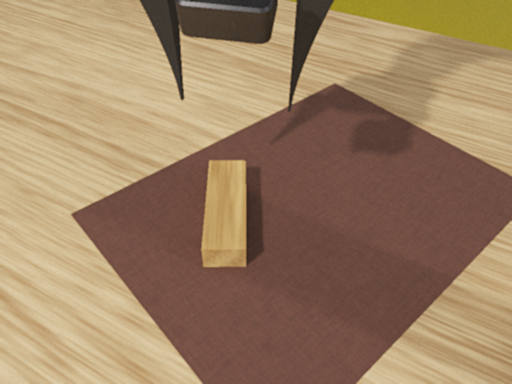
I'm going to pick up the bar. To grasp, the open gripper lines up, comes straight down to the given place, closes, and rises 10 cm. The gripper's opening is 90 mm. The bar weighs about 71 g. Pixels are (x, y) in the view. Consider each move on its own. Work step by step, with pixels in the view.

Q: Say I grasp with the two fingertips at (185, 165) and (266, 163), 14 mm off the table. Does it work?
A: Way in: clear.
Between the pads: nothing. They close 4 mm to the side of it.
Answer: No

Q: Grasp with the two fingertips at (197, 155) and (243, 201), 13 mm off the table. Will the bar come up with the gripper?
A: Way in: a finger hits the bar at (245, 193).
Answer: No

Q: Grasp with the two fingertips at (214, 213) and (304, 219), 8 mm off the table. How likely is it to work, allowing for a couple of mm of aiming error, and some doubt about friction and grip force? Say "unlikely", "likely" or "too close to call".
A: Way in: a finger hits the bar at (214, 203).
Answer: unlikely

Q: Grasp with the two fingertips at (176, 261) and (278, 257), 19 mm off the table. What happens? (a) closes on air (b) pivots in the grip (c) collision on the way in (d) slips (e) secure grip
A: Way in: clear.
Between the pads: nothing. They close 3 mm to the side of it.
Answer: a

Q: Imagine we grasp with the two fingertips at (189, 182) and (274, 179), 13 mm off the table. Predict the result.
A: Way in: clear.
The fingers overlap it by 12 mm from their tips.
Width at the pads: 39 mm
Once gripped, the pads press on it about 5° from head-on.
Weight: about 71 g
Center of mass: (226, 209), 41 mm horizontally from the middle of where it's gripped
The pads can hold that.
Answer: It's held firmly, and lifts cleanly.
